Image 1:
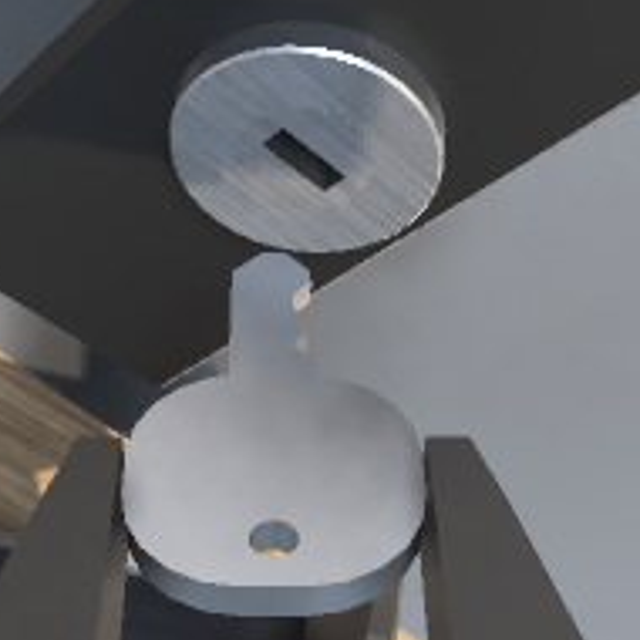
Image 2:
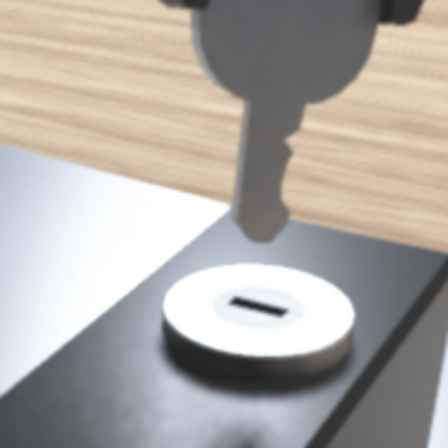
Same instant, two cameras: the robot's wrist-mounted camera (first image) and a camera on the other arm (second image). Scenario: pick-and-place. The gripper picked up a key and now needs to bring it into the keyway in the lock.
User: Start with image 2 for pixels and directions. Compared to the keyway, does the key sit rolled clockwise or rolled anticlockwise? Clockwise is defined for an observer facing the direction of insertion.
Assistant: Anticlockwise
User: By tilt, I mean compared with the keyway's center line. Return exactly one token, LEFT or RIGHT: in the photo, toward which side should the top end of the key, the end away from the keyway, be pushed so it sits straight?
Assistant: LEFT
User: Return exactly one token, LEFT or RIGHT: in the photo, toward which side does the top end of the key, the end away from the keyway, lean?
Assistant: RIGHT
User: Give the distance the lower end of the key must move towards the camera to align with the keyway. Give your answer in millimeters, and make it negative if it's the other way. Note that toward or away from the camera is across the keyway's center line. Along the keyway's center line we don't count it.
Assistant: -3
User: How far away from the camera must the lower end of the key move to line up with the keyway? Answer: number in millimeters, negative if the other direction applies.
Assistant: 3
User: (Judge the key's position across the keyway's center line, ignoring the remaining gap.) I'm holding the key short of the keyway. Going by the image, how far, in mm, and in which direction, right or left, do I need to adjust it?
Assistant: 1 mm, right
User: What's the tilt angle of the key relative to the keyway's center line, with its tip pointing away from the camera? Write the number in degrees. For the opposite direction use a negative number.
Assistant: -14
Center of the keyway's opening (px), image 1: (304, 160)
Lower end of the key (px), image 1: (273, 264)
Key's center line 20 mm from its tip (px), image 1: (273, 398)
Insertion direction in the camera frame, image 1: [0.13, -0.85, 0.51]
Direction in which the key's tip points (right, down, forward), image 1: [0.00, -0.73, 0.69]
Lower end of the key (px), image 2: (259, 241)
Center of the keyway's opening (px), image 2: (258, 307)
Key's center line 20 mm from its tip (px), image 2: (276, 93)
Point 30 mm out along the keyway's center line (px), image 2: (274, 107)
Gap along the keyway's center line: 12 mm
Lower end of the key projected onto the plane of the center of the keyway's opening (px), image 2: (253, 316)
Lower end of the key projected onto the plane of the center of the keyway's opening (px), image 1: (288, 177)
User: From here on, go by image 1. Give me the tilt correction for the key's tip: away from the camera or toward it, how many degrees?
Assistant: Toward the camera, 13°
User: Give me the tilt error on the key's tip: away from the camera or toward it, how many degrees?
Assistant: Away from the camera, 13°
